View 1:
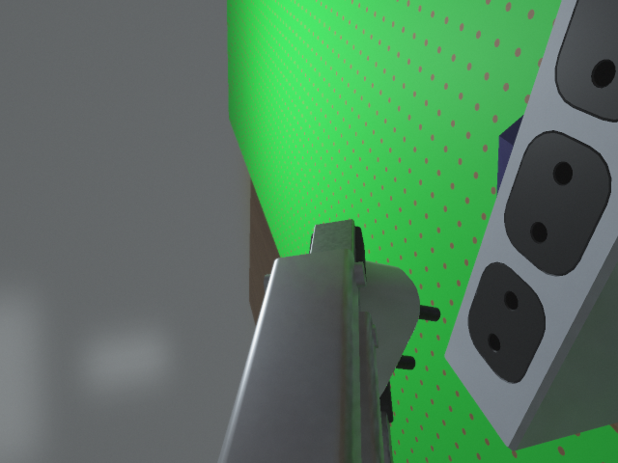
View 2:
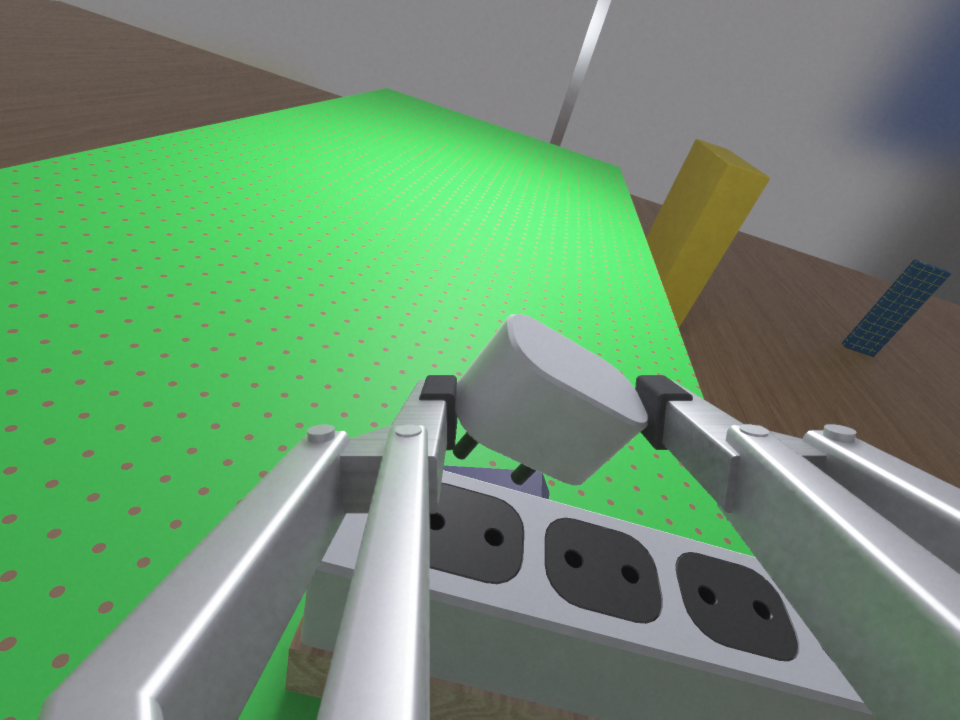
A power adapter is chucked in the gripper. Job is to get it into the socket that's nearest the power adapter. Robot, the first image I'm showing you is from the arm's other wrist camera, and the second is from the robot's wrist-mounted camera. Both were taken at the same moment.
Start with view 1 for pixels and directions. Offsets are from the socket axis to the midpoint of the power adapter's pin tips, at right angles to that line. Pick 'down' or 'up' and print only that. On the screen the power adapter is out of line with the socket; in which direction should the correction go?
up
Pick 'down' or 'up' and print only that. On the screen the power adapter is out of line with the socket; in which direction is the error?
down
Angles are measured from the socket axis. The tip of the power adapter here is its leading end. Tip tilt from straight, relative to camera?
11° away from the camera.
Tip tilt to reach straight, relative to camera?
11° toward the camera.
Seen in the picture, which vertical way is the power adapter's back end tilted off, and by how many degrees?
Up, 14°
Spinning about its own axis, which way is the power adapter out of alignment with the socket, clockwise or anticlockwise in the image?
It's out anticlockwise.
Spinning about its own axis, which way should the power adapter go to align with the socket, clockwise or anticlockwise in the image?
It should go clockwise.
